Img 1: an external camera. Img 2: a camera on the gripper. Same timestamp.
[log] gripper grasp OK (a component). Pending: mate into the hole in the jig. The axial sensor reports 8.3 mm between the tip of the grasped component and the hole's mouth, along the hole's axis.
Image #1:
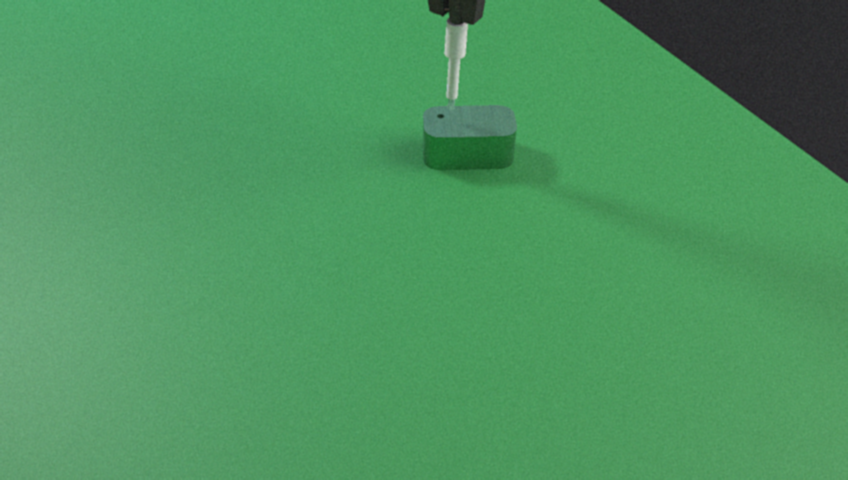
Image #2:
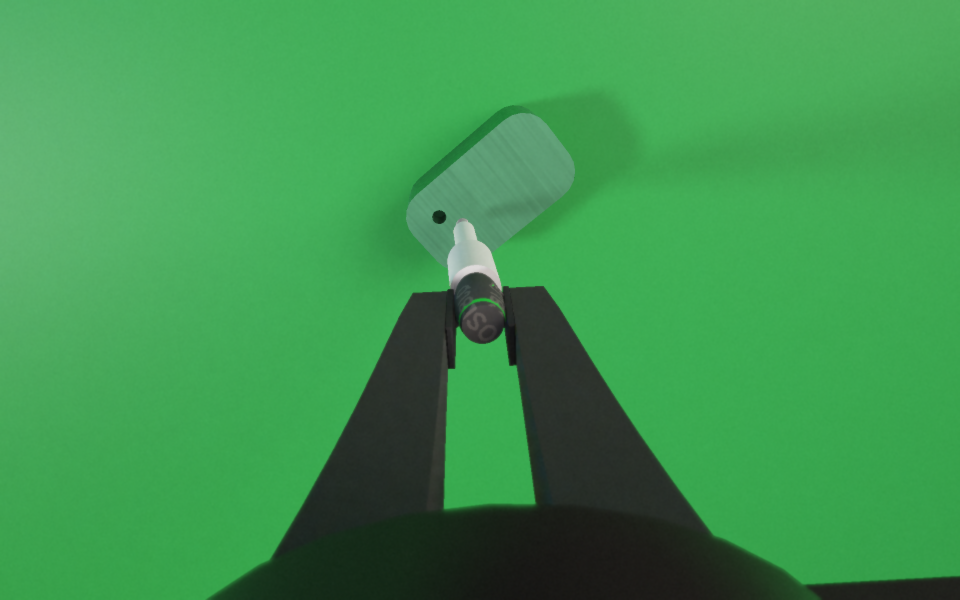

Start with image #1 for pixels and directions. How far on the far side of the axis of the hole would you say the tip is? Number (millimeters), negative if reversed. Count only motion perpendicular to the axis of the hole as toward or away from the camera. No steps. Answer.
-4
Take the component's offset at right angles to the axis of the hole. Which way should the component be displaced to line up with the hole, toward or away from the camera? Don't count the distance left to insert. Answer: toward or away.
away
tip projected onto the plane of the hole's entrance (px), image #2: (461, 216)
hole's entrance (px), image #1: (440, 116)
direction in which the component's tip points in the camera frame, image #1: [-0.04, 0.72, 0.69]
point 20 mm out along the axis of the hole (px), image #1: (441, 86)
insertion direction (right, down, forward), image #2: [-0.06, -0.38, 0.92]
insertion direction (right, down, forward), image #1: [-0.01, 0.72, 0.70]
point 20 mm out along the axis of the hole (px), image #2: (439, 236)
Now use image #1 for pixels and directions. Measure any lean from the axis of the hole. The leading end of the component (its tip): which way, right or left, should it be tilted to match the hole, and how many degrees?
Right, 2°
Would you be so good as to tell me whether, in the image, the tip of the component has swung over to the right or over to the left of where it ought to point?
It has swung 2° over to the left.
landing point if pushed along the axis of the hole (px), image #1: (450, 120)
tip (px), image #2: (462, 224)
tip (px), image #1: (450, 108)
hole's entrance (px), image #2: (439, 217)
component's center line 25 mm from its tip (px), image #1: (453, 70)
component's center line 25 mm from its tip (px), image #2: (467, 249)
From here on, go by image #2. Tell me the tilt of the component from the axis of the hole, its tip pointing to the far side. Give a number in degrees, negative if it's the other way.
1
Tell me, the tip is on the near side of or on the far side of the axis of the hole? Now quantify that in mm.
0 mm
